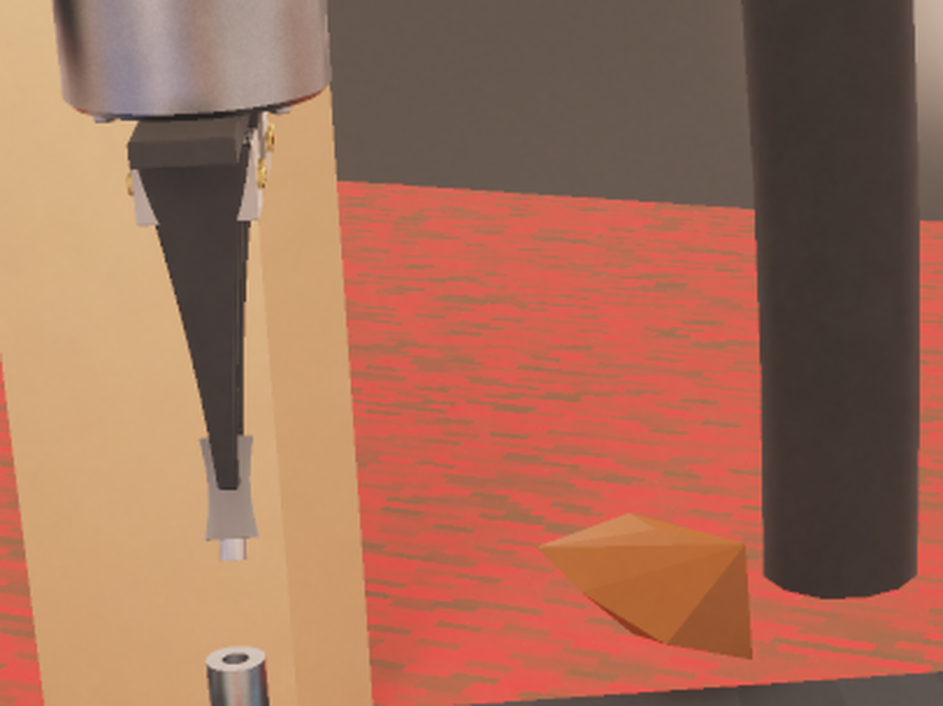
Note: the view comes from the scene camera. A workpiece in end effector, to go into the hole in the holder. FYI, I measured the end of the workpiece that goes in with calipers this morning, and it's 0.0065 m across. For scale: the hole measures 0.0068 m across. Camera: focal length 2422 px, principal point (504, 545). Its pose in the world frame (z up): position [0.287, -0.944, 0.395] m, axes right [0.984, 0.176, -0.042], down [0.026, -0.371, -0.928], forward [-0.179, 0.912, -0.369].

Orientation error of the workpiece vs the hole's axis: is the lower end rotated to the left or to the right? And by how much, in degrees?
Left, 2°
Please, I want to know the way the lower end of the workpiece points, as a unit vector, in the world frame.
[0.09, -0.36, -0.93]
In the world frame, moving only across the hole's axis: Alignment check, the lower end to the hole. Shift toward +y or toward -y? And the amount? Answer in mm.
+y, 0.1 mm
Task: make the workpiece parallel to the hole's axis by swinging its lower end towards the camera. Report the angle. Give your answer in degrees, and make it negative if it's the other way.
-22
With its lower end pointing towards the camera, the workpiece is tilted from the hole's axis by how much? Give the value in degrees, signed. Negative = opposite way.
22
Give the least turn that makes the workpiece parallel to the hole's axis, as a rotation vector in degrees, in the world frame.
[21, 5, 0]
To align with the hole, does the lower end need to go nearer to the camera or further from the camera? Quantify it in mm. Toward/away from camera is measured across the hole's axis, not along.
Further, 0.6 mm
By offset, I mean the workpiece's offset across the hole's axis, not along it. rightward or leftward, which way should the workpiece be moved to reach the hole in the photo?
leftward
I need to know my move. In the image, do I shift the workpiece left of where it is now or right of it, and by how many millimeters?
Left of it, 1.6 mm
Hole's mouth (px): (235, 658)
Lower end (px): (233, 560)
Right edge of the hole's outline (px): (249, 657)
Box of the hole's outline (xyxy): [221, 652, 249, 664]
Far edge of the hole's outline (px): (235, 652)
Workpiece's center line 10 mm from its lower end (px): (231, 518)
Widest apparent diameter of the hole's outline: 28 px
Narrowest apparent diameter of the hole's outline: 11 px
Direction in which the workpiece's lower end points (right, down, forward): [0.06, 1.00, 0.00]
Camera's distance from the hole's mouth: 59.4 cm
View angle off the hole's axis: 66°
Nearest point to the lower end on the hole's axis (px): (226, 560)
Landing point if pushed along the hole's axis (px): (242, 658)
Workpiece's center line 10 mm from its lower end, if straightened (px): (230, 521)
